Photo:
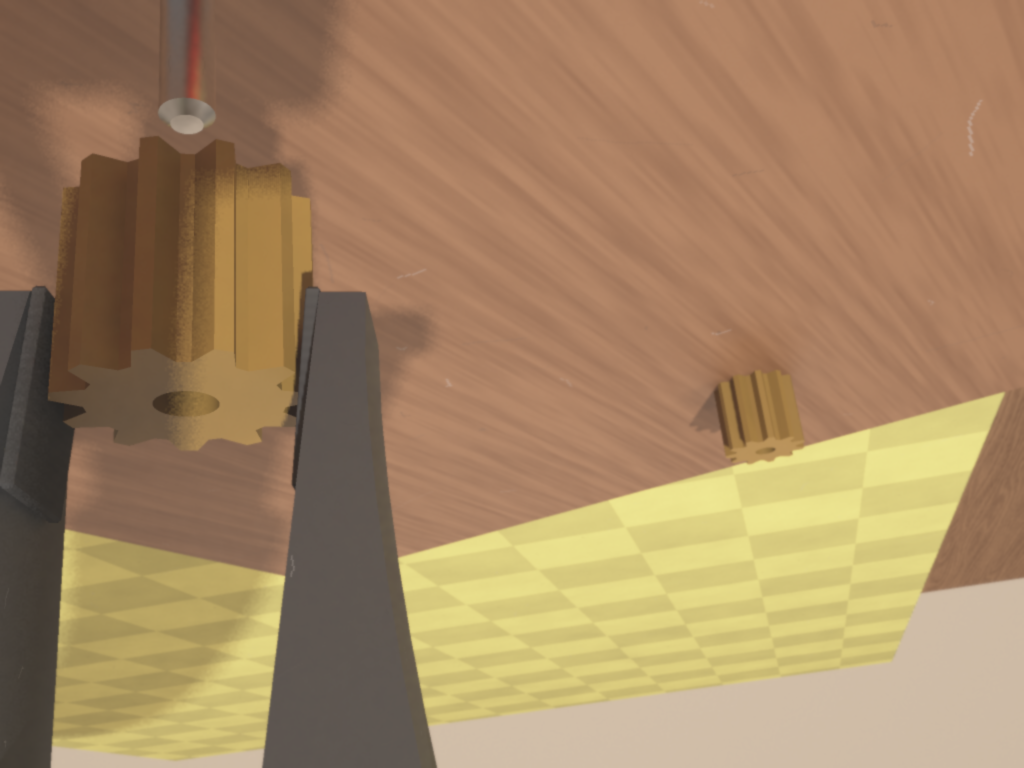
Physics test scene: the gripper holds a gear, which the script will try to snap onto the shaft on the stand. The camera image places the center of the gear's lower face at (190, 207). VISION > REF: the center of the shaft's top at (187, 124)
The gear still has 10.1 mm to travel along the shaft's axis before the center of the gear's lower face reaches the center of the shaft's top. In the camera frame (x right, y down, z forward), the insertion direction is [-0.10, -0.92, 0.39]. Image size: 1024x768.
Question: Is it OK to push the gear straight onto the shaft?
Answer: No. Move the gear 1.0 mm nearer to the camera. Then push it straight on.
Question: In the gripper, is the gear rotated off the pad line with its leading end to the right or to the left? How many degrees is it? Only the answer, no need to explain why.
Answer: Left, 5°
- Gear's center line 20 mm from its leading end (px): (186, 373)
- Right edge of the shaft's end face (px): (203, 125)
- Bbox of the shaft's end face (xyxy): [170, 114, 203, 134]
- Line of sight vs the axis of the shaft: 54°
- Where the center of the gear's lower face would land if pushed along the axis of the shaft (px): (190, 130)
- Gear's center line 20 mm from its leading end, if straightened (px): (189, 374)
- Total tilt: 1°
